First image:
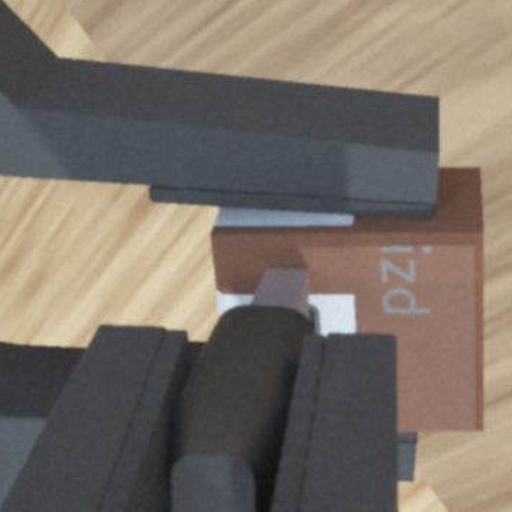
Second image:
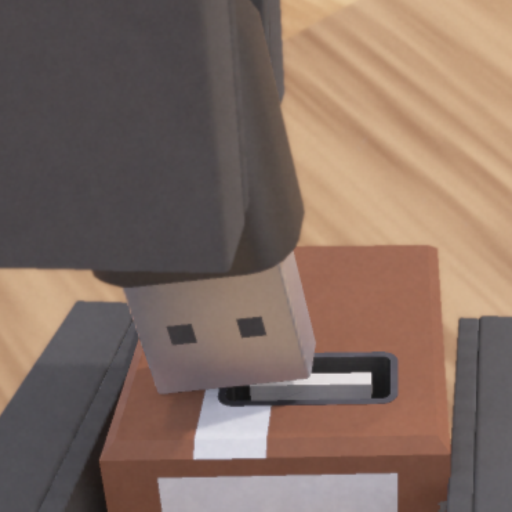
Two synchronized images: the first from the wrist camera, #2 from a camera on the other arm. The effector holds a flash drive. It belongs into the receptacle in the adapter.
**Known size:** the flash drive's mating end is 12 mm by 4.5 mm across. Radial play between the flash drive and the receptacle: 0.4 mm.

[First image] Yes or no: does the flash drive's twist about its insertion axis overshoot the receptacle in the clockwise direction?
Yes

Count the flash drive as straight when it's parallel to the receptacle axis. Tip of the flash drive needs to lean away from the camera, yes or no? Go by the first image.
No

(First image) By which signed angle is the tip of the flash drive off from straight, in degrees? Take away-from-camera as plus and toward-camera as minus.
+8°

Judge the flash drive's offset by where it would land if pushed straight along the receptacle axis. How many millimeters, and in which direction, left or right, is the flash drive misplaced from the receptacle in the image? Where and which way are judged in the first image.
1.4 mm, left

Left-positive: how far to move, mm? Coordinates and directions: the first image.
-1.4 mm

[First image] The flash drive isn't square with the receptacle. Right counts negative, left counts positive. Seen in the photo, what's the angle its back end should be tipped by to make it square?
-4°

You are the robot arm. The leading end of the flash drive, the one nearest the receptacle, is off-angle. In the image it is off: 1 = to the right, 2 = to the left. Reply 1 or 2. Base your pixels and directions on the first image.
1

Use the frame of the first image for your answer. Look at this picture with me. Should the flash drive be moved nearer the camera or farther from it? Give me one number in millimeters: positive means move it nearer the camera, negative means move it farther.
-5.4 mm
